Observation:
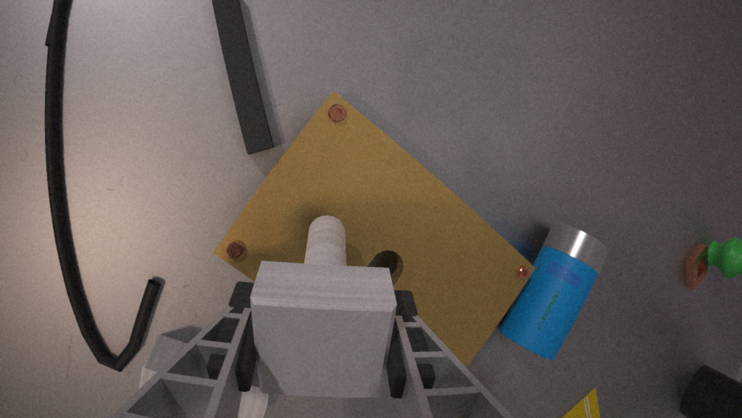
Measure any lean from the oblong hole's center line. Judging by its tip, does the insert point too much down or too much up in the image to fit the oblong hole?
up
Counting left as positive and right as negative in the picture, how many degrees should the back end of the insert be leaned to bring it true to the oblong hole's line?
-12°
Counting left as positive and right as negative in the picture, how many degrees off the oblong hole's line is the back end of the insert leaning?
12°
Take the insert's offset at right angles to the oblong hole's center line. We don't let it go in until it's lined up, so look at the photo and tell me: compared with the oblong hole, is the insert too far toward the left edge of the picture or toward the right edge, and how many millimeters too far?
Toward the left edge, 21.4 mm
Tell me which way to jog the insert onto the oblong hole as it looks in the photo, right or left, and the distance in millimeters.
Right, 21.4 millimeters
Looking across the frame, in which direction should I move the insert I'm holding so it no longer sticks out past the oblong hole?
To the right.
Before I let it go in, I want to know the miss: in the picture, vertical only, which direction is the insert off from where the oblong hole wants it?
Up
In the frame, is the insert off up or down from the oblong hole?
up
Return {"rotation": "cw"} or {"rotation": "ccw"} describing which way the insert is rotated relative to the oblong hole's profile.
{"rotation": "ccw"}
